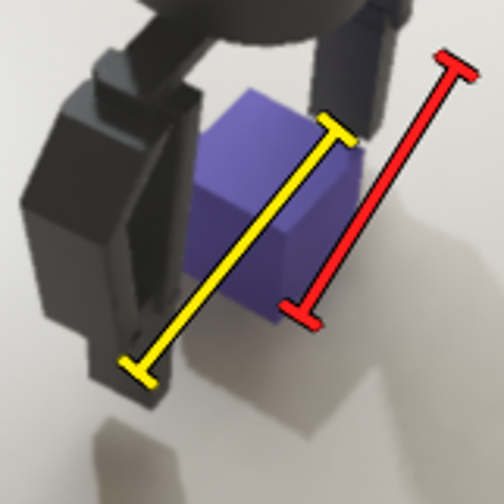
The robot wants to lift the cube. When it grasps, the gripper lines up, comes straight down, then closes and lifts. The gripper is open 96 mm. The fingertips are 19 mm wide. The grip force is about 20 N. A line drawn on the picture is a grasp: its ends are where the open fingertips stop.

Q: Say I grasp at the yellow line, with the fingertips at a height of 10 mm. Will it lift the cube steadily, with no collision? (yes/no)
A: yes
